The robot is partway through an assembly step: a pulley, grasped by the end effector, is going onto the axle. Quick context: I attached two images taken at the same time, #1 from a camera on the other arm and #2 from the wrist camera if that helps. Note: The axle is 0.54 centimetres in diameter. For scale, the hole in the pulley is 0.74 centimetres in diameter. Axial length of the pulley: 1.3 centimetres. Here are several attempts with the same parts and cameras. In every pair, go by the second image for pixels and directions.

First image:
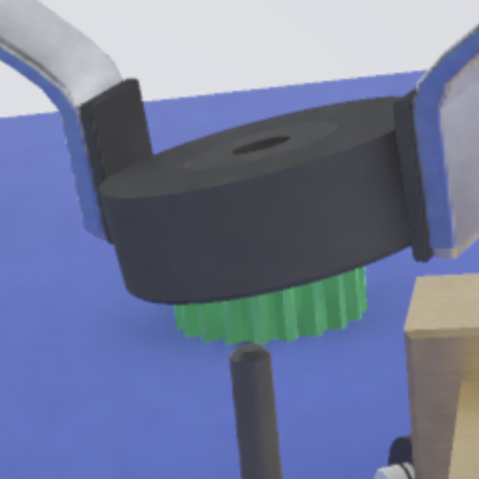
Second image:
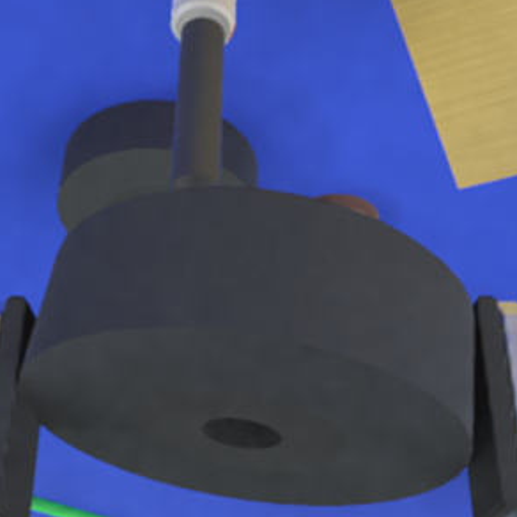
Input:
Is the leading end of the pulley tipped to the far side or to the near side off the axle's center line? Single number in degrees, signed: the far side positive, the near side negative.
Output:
-4
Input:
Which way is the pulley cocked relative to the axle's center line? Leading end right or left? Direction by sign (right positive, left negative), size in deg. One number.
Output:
8
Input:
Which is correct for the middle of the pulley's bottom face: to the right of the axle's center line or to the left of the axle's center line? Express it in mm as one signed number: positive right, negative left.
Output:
7.1
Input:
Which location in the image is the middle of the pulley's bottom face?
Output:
(261, 305)
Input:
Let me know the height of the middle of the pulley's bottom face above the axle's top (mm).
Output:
13.4

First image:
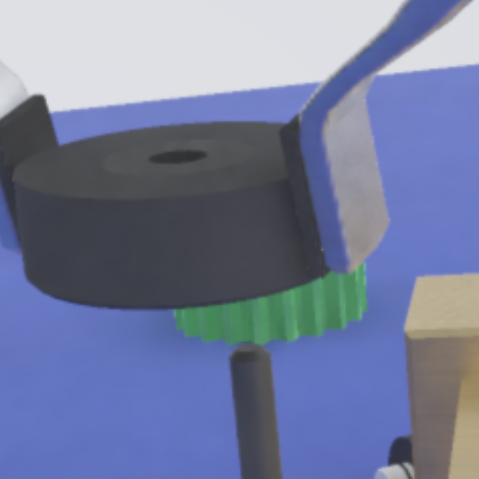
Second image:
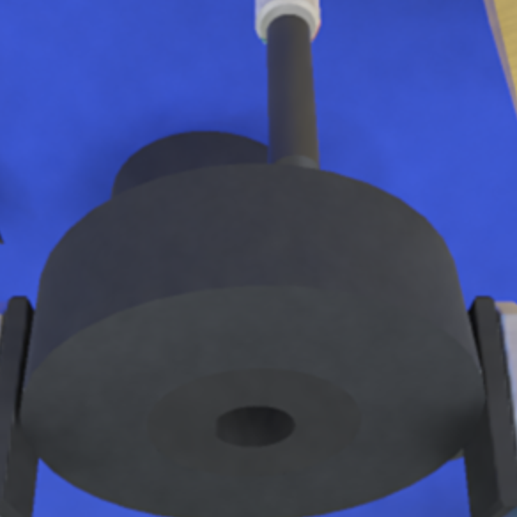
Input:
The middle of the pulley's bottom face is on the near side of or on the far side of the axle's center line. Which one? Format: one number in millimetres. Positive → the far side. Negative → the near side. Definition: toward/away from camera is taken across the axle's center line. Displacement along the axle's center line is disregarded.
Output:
4.8
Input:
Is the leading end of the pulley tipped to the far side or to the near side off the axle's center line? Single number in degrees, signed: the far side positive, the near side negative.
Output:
-1
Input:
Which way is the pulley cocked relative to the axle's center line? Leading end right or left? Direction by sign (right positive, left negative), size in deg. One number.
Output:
-2
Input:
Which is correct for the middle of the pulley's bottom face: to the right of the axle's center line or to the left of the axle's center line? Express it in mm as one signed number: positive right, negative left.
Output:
-5.0
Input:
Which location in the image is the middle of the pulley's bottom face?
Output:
(248, 306)
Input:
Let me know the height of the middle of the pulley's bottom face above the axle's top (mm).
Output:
12.6
